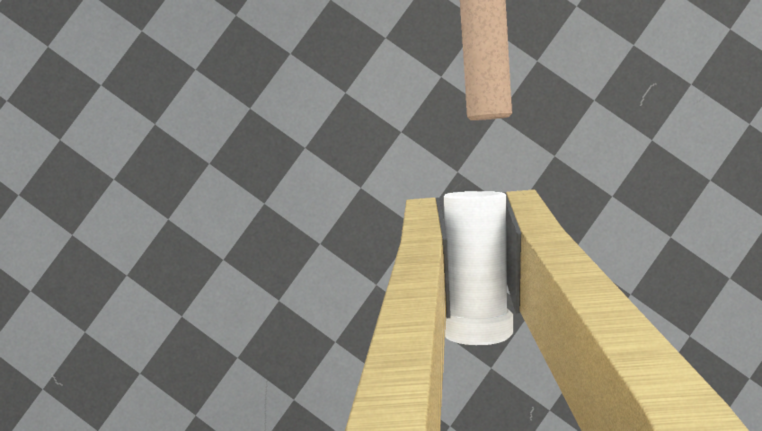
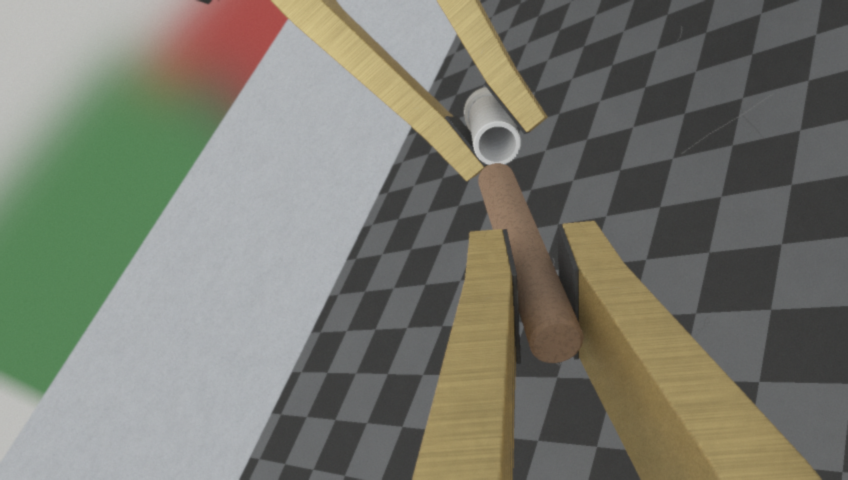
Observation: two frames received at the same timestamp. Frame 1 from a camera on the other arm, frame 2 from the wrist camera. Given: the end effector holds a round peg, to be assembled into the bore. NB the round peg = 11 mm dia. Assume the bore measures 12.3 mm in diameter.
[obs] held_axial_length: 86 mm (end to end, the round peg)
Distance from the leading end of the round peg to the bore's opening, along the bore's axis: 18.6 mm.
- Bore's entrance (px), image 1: (474, 194)
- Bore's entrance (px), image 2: (497, 144)
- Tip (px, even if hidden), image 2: (496, 178)

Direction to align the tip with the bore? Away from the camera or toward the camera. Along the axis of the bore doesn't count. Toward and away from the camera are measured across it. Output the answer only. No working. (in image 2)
Toward

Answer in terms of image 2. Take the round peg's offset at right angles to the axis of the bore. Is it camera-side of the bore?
No.
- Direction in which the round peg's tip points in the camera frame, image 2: [-0.06, -0.46, 0.89]
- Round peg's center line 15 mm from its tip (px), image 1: (485, 57)

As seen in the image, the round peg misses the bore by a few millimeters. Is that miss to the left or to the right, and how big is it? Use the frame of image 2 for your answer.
To the left, 2.8 mm

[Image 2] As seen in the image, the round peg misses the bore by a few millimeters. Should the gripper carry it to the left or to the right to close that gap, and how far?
To the right, 2.8 mm
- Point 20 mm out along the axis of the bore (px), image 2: (502, 167)
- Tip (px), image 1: (489, 118)
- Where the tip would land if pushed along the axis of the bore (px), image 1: (490, 192)
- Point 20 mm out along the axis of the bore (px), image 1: (473, 113)

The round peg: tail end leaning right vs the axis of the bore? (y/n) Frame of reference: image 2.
Yes

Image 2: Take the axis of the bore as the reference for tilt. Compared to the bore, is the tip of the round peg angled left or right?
Left.
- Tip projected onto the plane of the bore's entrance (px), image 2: (491, 156)

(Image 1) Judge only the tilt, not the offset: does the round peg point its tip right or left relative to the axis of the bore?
Right

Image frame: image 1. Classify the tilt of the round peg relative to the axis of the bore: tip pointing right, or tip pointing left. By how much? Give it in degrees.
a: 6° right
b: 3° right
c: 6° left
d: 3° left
b

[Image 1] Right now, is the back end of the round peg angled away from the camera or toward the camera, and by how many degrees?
Away from the camera, 2 degrees

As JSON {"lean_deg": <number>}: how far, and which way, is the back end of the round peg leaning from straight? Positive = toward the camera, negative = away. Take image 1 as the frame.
{"lean_deg": -2}
